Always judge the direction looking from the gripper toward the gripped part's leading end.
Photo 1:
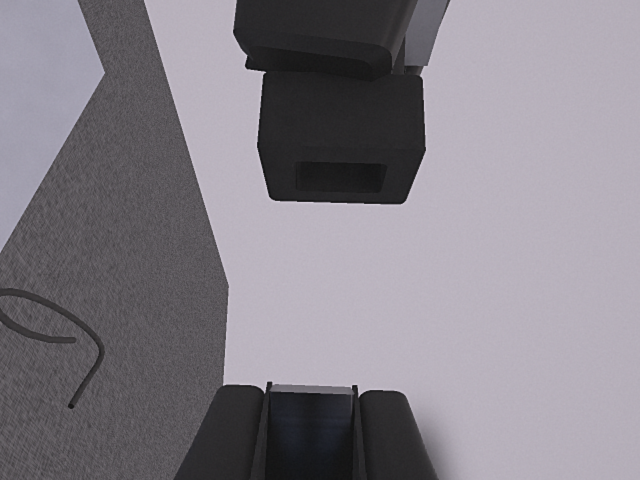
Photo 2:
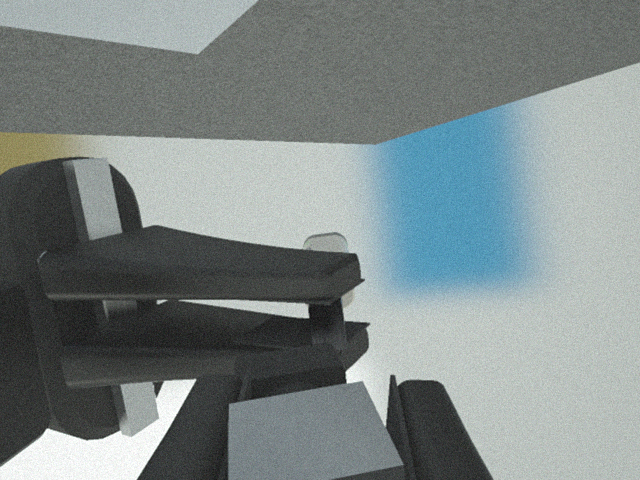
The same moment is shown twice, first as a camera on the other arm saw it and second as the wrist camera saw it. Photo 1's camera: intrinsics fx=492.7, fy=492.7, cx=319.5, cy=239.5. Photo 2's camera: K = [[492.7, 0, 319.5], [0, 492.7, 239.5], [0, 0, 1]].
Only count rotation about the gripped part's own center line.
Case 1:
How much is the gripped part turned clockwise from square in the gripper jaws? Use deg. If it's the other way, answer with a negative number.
-8
